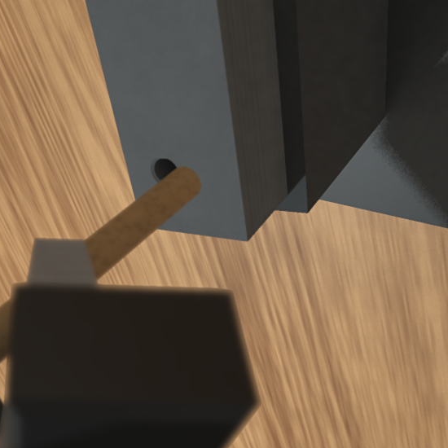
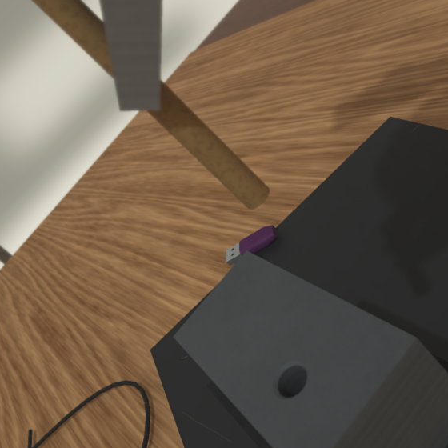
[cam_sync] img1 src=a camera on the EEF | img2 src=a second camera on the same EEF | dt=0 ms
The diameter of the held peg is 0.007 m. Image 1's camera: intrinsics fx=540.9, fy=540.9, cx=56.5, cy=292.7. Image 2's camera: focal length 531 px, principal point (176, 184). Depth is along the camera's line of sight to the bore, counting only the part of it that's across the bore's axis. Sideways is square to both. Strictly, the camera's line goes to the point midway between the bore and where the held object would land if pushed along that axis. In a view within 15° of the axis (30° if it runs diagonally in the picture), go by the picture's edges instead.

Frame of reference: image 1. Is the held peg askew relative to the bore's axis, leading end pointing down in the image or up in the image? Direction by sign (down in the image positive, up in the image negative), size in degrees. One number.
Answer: 2
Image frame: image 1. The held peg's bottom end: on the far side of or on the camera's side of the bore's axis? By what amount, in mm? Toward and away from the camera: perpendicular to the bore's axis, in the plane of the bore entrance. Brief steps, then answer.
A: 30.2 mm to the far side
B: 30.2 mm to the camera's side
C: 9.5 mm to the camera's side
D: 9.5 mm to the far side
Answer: Image 1: leading end at (186, 182), bore at (164, 172)
Image 2: leading end at (258, 197), bore at (290, 379)
Let g be the gap along the axis, d the offset away from image 1's camera, and s the offset downward in image 1
s ≈ 5.1 mm
In image 1 it looks -2.0 mm out along the axis: 0.69 g + 0.73 d - 0.02 s = -2.0
In image 2 it looks 31.6 mm out along the axis: 0.73 g - 0.43 d - 0.53 s = 31.6
Solving: g = 29.2 mm, d = -30.2 mm
So: B
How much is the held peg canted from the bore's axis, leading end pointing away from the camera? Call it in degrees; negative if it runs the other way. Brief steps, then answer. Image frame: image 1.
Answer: Leading end at (186, 182)
50 mm back along its center line: (14, 322)
If it were straight, that would be at (25, 330)
The difference has a component of 2.9 px away from the camera
At about 2.59 px/mm, that's 2.9 / 2.59 = 1.1 mm
Its back end leans asin(1.1 / 50) = 1° that way, so its leading end points towards the camera
So: -1
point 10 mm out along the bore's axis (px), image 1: (145, 189)
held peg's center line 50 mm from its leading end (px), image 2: (105, 47)
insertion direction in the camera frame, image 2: [0.66, 0.67, 0.35]
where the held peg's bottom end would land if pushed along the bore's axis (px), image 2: (325, 271)
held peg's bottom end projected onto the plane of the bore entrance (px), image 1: (250, 122)
